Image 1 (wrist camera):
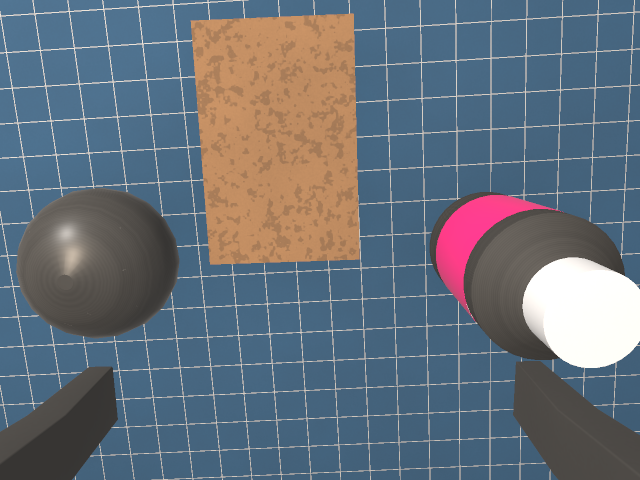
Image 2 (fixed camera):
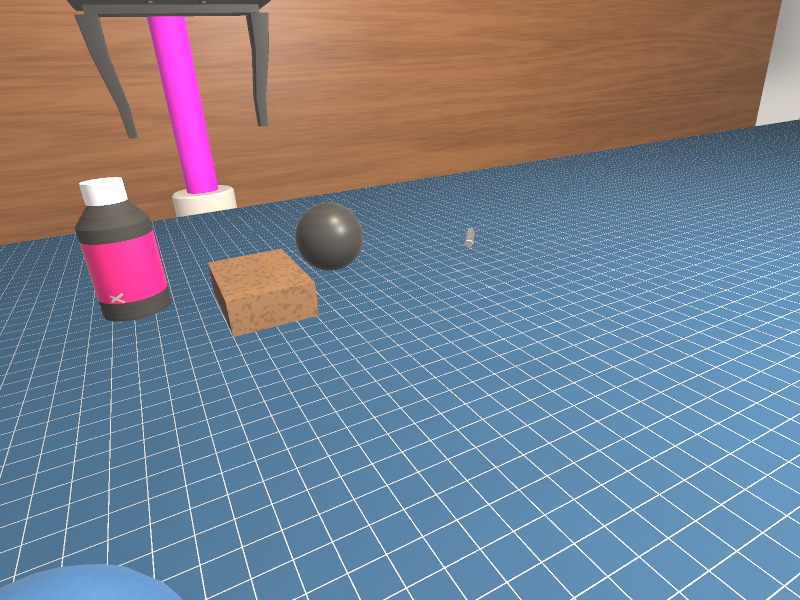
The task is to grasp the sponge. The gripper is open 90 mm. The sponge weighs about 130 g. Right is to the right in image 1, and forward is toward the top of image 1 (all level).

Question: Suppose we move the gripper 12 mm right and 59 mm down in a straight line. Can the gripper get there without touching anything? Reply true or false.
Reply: false
